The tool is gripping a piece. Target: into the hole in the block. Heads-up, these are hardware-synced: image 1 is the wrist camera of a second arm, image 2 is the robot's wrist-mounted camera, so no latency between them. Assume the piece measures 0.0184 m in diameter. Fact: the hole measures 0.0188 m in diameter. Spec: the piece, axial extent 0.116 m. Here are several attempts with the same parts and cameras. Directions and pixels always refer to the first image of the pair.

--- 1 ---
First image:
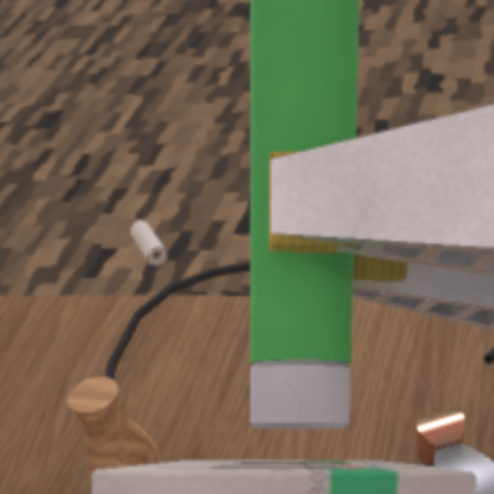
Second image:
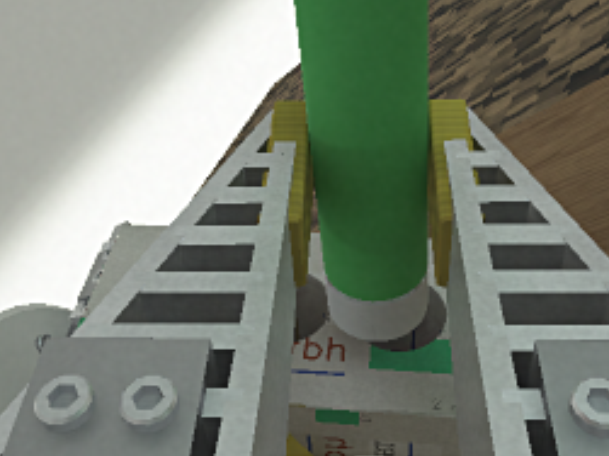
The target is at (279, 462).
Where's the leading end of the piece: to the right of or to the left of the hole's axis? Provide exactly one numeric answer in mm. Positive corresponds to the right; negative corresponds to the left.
3.8
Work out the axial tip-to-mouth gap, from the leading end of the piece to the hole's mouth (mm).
6.3 mm

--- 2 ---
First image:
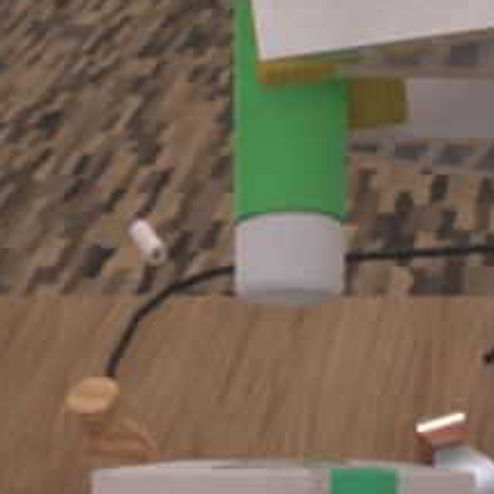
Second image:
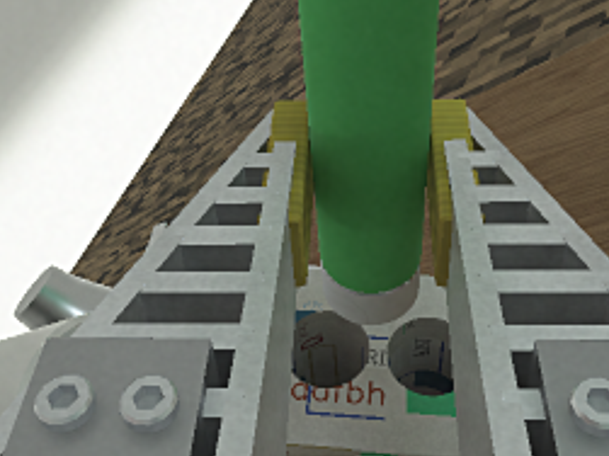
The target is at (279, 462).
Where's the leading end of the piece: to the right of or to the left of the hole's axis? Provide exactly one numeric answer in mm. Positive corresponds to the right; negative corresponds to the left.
1.7
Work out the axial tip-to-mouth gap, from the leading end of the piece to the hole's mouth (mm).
27.9 mm

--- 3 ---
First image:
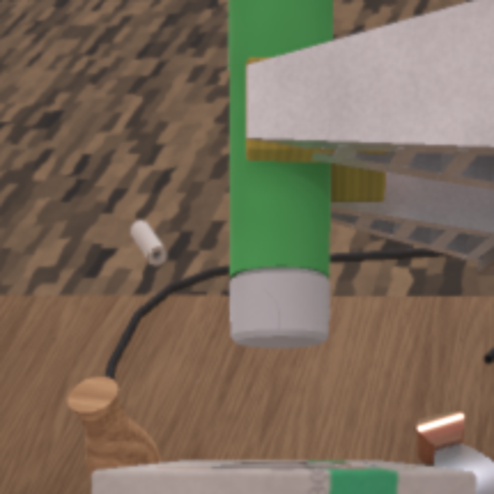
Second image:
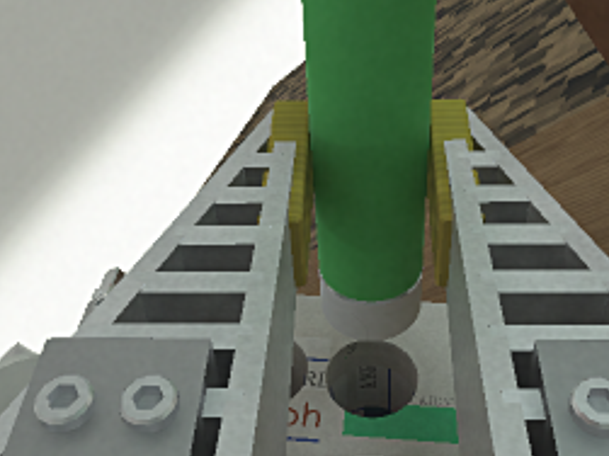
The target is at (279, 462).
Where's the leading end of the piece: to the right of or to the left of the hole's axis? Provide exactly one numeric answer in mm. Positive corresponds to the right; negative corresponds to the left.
0.0
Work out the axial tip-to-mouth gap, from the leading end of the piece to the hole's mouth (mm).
22.2 mm

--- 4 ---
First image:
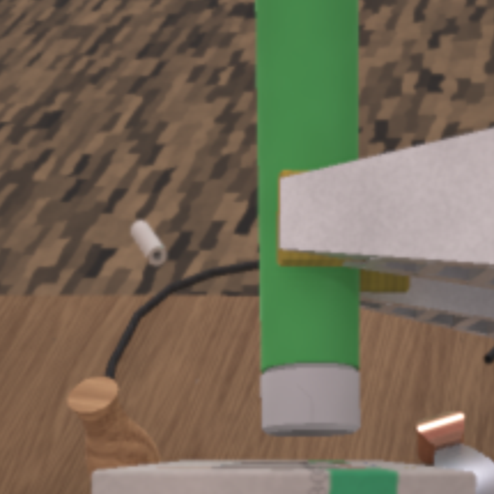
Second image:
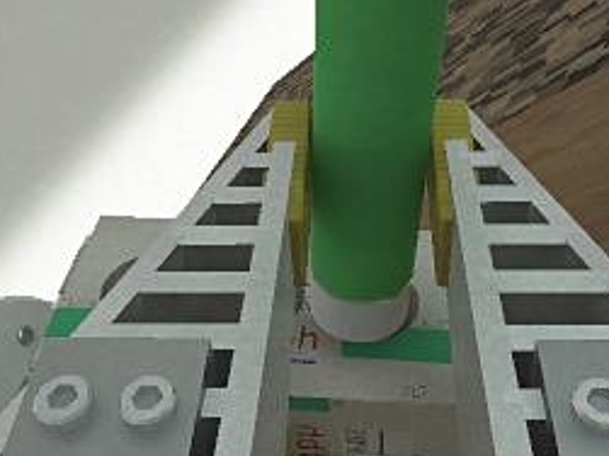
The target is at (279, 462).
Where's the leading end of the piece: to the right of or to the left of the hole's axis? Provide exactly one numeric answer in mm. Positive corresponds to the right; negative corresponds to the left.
6.0
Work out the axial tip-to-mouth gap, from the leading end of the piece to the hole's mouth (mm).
5.4 mm
